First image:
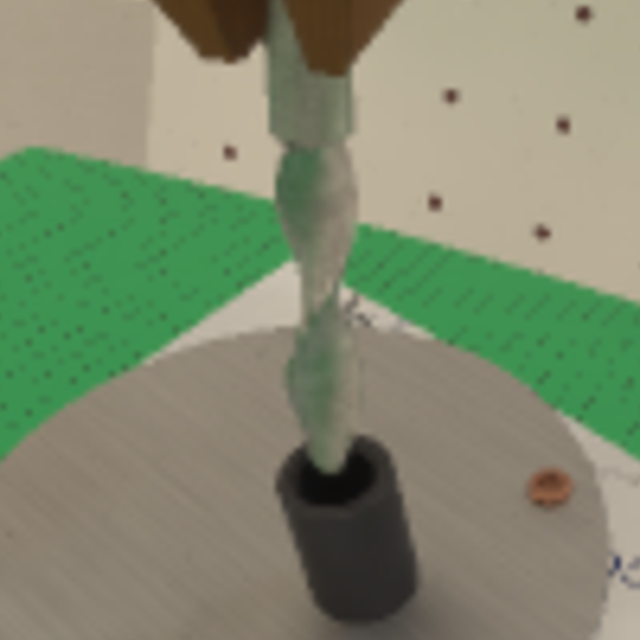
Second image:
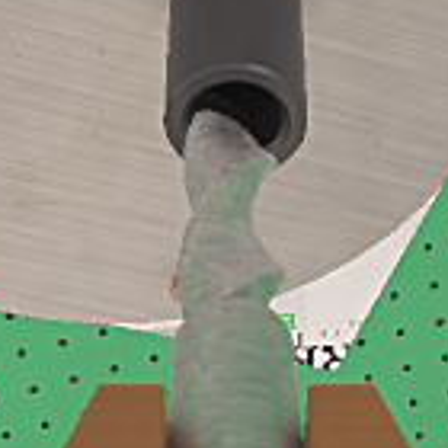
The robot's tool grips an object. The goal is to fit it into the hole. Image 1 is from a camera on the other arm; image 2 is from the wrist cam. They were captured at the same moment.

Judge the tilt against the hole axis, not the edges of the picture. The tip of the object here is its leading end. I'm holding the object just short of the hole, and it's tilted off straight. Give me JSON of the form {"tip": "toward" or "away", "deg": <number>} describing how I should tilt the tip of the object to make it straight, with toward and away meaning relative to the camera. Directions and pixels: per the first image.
{"tip": "away", "deg": 12.7}
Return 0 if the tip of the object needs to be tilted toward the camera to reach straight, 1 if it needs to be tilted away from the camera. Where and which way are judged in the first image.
1
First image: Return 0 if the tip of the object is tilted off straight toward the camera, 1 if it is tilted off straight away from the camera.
0
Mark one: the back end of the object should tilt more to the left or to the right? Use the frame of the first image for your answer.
left
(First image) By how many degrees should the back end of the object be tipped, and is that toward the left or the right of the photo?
12.5°, toward the left.
